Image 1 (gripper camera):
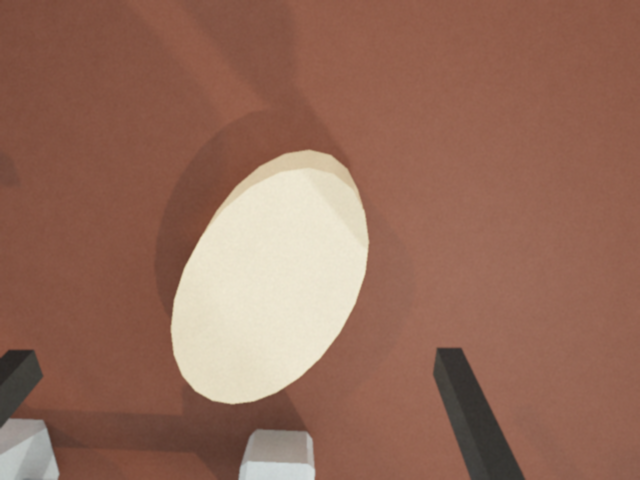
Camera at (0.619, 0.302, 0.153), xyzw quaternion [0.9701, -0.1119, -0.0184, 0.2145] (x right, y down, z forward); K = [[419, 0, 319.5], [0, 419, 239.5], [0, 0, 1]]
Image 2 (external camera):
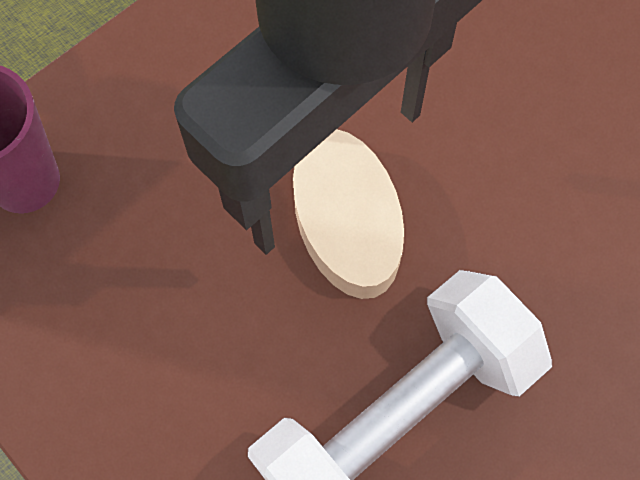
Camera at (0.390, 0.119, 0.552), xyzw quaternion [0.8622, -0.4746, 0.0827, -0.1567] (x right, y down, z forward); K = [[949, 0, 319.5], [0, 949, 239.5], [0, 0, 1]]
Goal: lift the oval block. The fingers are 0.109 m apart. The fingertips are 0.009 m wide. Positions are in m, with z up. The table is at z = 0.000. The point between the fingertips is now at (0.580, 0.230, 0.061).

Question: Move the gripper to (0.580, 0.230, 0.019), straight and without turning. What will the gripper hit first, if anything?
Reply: Nothing

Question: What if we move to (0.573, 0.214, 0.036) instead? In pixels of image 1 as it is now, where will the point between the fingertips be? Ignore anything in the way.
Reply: (243, 349)

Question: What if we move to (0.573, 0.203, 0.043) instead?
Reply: (251, 386)

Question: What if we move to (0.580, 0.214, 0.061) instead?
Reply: (255, 402)

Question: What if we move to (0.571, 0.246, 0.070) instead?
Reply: (179, 340)

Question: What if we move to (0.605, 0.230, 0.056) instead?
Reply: (326, 331)

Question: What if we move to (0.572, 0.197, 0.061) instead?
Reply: (244, 445)
